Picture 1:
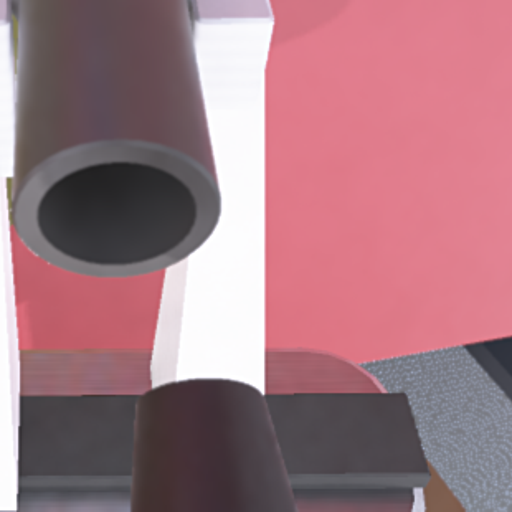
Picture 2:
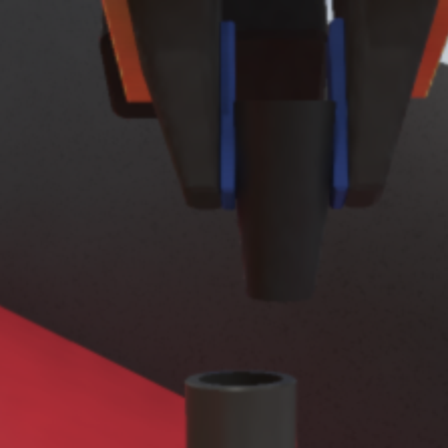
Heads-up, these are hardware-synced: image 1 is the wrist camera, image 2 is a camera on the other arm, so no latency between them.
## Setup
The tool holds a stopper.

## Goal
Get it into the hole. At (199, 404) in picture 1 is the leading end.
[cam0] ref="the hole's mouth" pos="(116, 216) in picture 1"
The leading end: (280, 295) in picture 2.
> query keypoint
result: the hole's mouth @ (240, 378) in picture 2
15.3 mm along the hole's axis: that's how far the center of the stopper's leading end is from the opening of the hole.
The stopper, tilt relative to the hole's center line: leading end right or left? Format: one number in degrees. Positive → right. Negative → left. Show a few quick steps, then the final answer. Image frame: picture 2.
Leading end at (280, 295)
20 mm back along its center line: (283, 168)
If it were straight, that would be at (281, 168)
The difference has a component of 1.5 px right
At about 6.26 px/mm, that's 1.5 / 6.26 = 0.2 mm
Its tail end leans asin(0.2 / 20) = 1° that way, so its leading end points left
Final answer: -1

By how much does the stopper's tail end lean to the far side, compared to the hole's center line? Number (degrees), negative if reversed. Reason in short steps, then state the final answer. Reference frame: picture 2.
If it were straight, the stopper would be seen about 86° from end-on
It's seen about 79° from end-on
Its tail end leans 86 - 79 = 7° to the near side, so its leading end points to the far side
Final answer: -7

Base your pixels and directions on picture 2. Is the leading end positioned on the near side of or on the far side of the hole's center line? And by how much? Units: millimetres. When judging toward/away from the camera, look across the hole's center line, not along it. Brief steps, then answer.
Picture 2: leading end at (280, 295), hole at (240, 378)
Picture 1: leading end at (199, 404), hole at (116, 216)
Let g be the gap along the axis, d the offset away from picture 2's camera, and s the offset to the right in picture 2
s ≈ 6.9 mm
In picture 2 it looks 13.9 mm out along the axis: 0.99 g + 0.16 d = 13.9
In picture 1 it looks 16.6 mm out along the axis: 0.78 g - 0.63 d + 0.06 s = 16.6
Solving: g = 15.2 mm, d = -6.9 mm
Final answer: 6.9 mm to the near side
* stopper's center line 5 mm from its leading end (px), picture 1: (206, 463)
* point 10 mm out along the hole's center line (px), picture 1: (122, 306)
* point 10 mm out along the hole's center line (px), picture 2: (240, 322)
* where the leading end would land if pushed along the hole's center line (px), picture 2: (279, 385)
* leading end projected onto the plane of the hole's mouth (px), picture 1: (181, 261)

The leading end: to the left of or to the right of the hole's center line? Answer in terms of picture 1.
right

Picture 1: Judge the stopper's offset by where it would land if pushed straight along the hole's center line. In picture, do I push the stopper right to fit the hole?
No
